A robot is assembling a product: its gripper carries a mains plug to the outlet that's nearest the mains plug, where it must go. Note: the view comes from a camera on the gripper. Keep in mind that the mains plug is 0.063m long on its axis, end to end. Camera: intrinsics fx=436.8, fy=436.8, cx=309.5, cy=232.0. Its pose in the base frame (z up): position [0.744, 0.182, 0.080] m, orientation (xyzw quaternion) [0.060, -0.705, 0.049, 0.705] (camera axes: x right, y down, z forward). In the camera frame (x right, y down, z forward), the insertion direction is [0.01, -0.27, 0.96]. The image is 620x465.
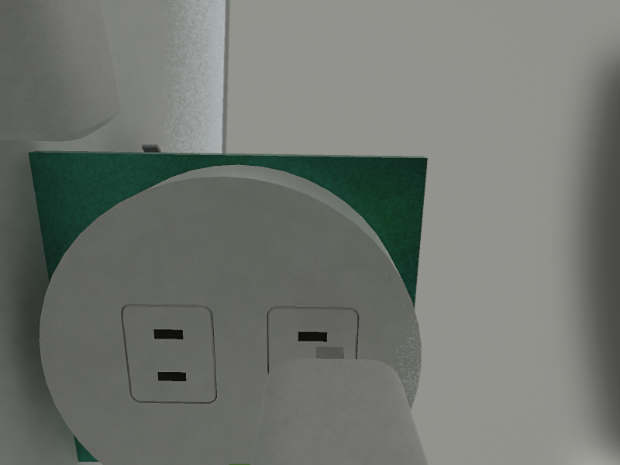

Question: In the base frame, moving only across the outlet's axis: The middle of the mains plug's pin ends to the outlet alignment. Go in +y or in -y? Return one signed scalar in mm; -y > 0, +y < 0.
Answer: -2.7

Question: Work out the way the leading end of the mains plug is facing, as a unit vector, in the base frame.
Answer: [-0.91, -0.42, 0.00]

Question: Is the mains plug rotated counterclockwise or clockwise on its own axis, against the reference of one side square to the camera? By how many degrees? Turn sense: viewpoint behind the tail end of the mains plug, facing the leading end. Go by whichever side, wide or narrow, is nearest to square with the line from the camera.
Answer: Clockwise, 4°

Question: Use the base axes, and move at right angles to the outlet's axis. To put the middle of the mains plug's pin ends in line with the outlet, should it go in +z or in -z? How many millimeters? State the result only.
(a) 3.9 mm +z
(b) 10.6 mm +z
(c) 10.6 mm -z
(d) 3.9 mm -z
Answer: d

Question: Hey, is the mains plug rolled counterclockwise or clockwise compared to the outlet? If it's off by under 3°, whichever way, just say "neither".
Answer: neither

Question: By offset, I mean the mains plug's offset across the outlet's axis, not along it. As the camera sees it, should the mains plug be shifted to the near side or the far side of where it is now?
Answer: the far side

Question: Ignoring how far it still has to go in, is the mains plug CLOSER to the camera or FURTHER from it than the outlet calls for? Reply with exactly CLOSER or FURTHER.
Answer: CLOSER

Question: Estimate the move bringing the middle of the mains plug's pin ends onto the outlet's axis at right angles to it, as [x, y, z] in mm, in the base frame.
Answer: [-1.2, 2.7, -3.9]

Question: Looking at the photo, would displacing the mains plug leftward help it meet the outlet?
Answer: Yes

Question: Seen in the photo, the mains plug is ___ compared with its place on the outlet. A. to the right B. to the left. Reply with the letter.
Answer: A
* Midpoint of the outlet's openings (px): [312, 358]
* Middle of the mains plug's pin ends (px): [328, 372]
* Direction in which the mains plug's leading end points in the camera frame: [0.01, -0.28, 0.96]
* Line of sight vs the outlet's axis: 32°
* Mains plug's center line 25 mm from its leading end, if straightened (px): [333, 451]
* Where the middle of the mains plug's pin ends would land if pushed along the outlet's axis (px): [327, 348]
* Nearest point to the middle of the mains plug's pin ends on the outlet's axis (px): [312, 383]
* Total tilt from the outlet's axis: 0°
